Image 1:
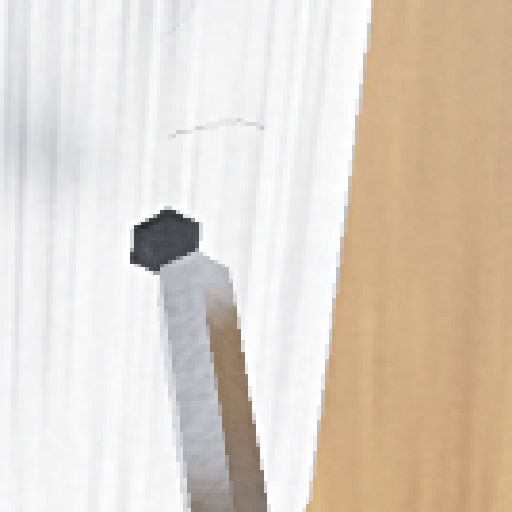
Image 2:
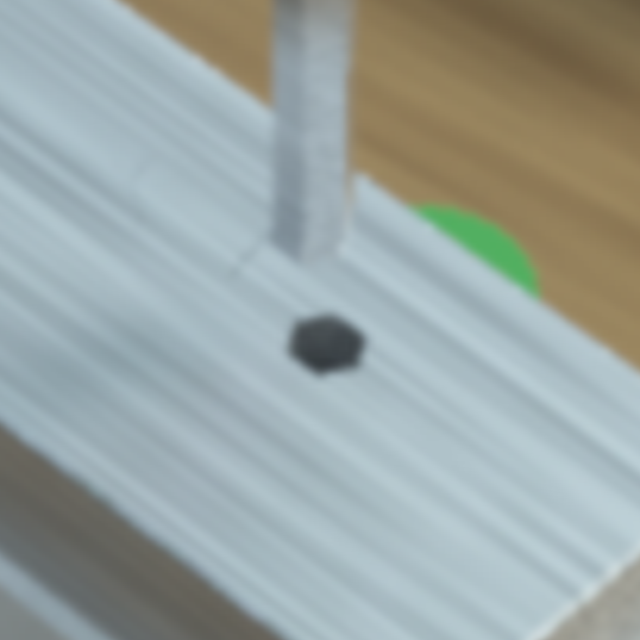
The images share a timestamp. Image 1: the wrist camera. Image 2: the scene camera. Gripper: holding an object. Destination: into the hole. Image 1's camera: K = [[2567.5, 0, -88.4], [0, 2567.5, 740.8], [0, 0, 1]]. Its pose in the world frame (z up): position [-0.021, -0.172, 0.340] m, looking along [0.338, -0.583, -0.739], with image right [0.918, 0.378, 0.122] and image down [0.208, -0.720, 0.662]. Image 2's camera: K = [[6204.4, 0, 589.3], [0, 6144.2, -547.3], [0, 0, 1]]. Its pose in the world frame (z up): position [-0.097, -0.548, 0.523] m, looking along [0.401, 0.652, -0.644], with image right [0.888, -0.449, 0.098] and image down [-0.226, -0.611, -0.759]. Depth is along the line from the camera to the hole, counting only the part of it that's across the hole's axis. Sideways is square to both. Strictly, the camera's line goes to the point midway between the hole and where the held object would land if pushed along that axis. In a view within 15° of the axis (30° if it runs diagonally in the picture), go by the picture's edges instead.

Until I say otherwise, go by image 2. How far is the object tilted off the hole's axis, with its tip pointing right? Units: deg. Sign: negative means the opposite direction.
+3

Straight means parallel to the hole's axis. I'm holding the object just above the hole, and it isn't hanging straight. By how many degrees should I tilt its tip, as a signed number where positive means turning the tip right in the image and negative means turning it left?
-3°

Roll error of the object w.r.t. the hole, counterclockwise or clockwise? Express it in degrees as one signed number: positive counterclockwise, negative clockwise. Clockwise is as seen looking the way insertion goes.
0

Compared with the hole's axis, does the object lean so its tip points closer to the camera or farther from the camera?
Farther

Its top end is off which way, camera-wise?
Toward the camera.

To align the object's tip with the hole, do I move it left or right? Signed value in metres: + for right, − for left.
+0.002

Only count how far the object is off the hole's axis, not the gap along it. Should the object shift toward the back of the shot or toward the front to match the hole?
Toward the front

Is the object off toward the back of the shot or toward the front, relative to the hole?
Toward the back
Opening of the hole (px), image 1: (165, 242)
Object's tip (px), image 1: (193, 282)
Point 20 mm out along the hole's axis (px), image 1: (213, 371)
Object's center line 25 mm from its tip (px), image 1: (219, 467)
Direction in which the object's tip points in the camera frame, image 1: [0.00, -0.69, 0.73]
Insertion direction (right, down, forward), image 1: [-0.12, -0.66, 0.74]
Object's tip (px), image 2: (311, 237)
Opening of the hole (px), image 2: (326, 344)
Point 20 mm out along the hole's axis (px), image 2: (344, 173)
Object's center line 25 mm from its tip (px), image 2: (314, 42)
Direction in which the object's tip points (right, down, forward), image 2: [-0.04, 0.69, 0.73]
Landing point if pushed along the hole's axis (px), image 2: (302, 326)
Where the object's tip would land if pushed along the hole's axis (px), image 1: (167, 216)

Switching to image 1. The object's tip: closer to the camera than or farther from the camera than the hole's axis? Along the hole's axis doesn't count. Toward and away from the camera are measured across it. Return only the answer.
Closer

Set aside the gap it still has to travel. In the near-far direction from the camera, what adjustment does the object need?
Move it farther from the camera.
